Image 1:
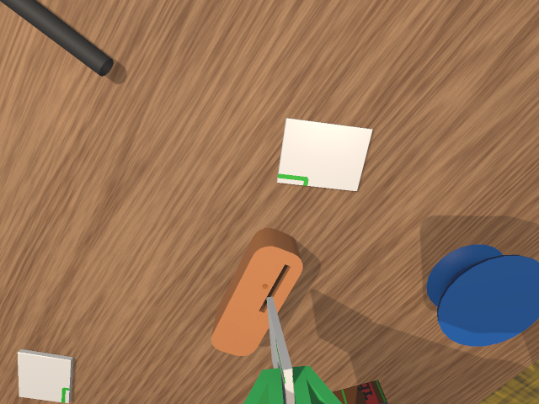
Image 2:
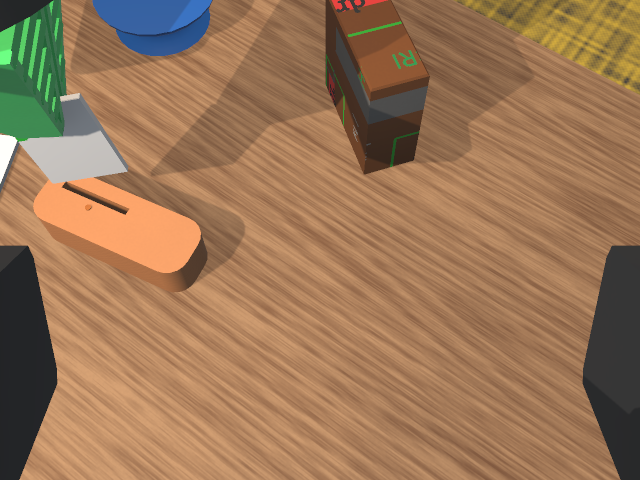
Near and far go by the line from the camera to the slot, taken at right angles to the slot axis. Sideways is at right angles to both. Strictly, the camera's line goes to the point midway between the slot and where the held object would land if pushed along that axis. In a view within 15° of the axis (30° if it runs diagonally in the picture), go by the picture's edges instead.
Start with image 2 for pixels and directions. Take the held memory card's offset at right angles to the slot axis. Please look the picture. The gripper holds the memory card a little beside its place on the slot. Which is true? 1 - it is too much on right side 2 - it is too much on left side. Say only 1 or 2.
1
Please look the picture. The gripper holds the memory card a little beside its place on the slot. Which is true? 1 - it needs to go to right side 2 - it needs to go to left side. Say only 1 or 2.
2
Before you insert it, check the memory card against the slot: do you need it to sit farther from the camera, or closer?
Farther
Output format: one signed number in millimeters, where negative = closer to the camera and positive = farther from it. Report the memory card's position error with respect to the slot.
-3.2
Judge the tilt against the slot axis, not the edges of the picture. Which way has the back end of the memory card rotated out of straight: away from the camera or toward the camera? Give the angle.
Away from the camera, 10°
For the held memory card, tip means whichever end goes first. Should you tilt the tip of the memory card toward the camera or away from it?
away
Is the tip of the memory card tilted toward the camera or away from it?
toward
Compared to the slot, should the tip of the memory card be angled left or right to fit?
Left.
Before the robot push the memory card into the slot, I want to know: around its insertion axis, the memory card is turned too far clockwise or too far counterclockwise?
Too far counterclockwise
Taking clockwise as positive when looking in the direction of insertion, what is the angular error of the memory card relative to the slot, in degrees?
-29°
